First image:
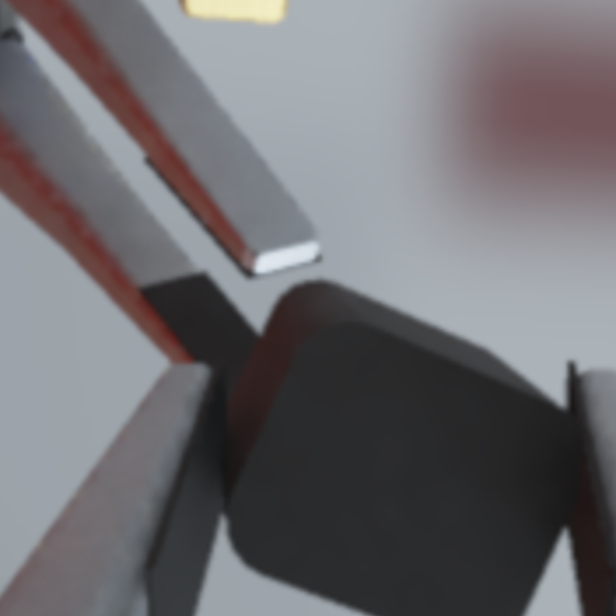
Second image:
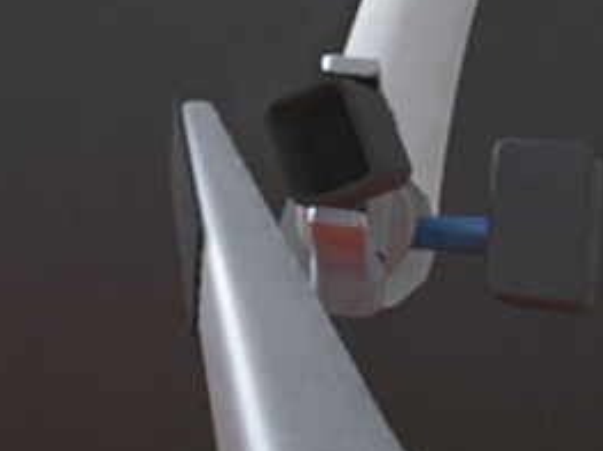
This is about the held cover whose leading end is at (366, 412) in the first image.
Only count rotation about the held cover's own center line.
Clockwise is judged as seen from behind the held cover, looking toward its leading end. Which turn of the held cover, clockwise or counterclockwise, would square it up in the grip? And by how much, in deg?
24° counterclockwise

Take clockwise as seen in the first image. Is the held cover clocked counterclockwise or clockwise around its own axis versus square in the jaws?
clockwise
